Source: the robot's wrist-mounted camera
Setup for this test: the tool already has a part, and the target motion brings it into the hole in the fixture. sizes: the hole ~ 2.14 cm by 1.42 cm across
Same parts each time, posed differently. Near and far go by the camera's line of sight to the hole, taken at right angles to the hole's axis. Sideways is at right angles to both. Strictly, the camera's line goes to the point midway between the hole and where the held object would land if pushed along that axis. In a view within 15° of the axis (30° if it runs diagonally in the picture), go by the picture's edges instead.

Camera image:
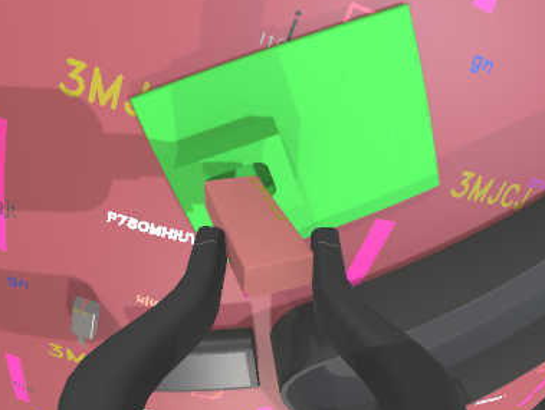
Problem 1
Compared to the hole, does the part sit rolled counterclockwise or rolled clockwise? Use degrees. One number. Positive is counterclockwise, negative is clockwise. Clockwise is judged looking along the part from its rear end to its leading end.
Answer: -22

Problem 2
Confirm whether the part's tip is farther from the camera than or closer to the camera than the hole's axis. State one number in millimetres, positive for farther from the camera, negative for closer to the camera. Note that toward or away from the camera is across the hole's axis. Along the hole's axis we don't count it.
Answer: -0.8

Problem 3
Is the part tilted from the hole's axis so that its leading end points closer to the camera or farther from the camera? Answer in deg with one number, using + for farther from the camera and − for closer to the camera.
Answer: 0
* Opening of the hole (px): [240, 188]

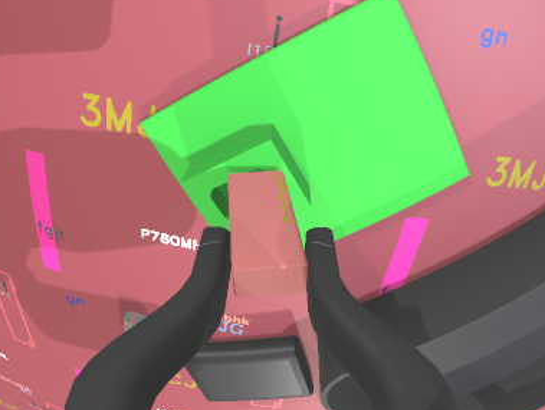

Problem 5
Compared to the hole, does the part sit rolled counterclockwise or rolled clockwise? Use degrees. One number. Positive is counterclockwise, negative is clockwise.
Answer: -29

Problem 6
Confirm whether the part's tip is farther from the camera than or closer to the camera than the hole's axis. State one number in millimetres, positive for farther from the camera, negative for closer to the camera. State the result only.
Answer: -7.0

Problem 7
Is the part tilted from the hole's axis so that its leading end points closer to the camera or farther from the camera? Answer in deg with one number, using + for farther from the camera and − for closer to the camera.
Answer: -3
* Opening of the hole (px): [244, 196]

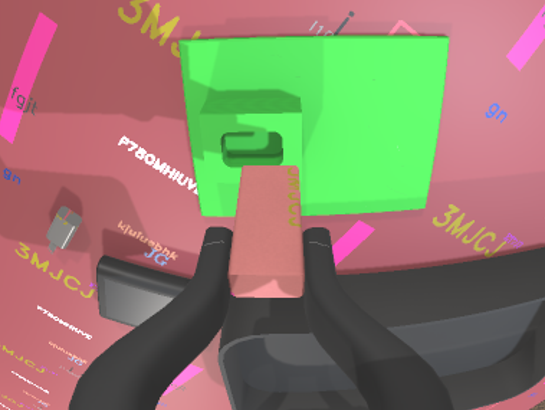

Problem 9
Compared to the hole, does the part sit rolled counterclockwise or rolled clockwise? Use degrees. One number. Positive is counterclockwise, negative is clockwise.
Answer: -1

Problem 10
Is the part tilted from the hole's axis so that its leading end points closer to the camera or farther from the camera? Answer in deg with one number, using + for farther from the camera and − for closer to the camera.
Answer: -6
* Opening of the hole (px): [252, 150]

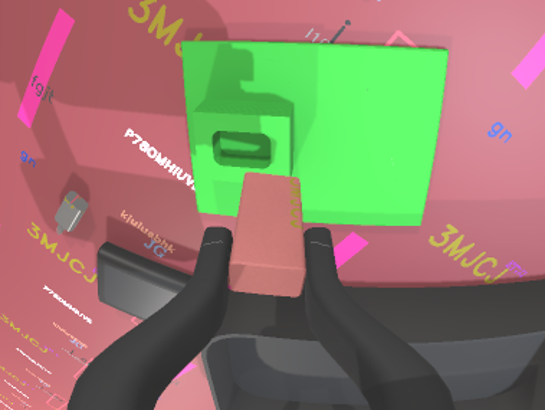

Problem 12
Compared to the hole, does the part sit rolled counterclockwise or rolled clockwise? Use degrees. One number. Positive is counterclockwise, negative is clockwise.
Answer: -7

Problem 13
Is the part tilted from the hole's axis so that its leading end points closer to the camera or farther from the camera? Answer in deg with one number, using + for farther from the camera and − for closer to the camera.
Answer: +3
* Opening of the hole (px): [241, 150]
